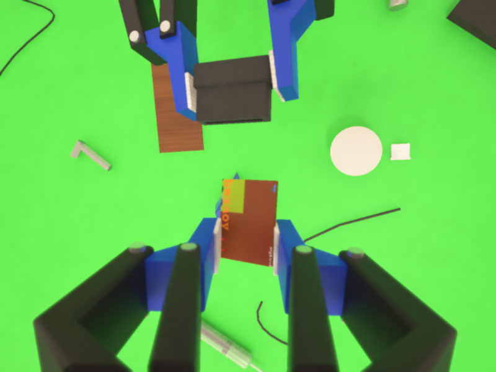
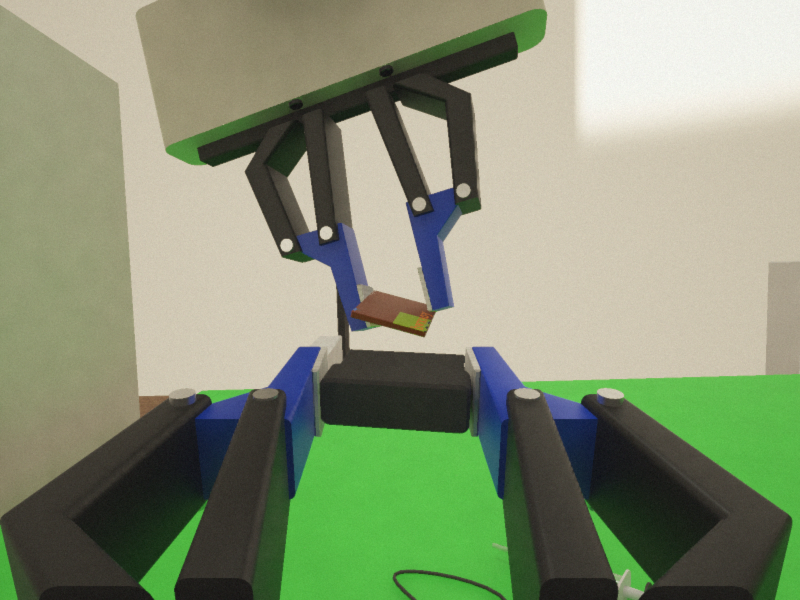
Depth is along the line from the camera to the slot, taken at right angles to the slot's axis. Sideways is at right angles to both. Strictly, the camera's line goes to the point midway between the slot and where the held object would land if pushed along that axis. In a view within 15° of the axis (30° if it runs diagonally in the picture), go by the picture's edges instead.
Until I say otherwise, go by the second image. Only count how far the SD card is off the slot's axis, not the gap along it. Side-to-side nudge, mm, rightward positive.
9 mm
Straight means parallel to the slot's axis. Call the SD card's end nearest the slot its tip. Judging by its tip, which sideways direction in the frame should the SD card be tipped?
Right
